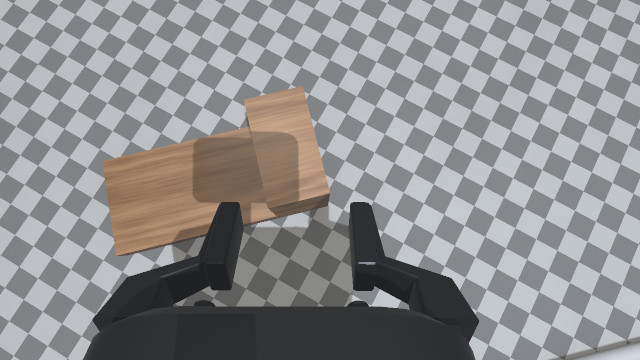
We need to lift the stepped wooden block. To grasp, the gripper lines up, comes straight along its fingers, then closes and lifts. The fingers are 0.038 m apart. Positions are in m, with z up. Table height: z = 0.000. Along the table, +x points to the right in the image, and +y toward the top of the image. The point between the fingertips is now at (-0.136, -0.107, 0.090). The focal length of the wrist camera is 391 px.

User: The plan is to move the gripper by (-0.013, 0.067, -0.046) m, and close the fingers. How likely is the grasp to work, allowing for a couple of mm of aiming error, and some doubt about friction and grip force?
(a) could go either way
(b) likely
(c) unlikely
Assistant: a
